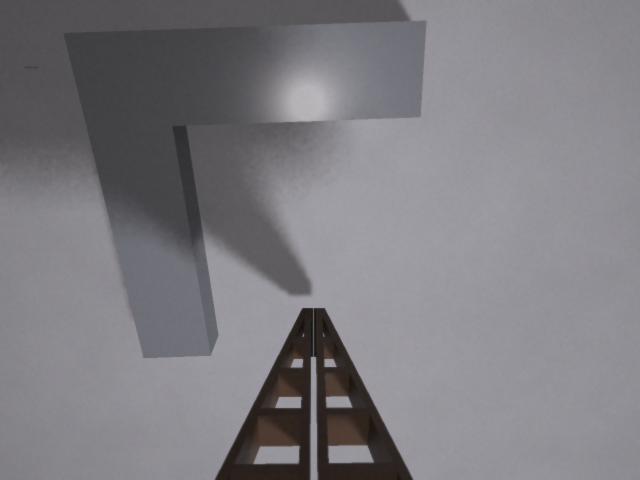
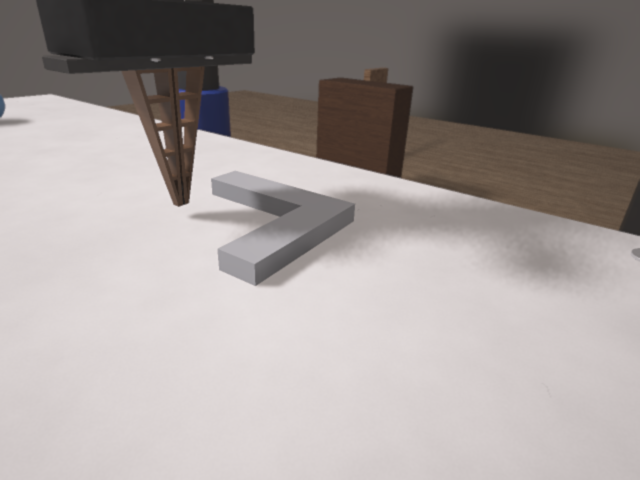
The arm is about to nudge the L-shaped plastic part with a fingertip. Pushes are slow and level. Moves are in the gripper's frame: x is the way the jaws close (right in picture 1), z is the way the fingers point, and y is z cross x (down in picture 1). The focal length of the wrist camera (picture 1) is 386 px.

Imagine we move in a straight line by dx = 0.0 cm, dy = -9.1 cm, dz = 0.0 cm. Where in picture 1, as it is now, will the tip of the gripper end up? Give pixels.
[313, 32]

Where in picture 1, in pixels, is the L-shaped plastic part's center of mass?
[208, 162]

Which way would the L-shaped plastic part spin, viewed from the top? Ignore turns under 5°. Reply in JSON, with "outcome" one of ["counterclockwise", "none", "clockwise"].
{"outcome": "counterclockwise"}

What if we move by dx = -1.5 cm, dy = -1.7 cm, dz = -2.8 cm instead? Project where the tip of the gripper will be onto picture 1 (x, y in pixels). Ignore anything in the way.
[259, 315]
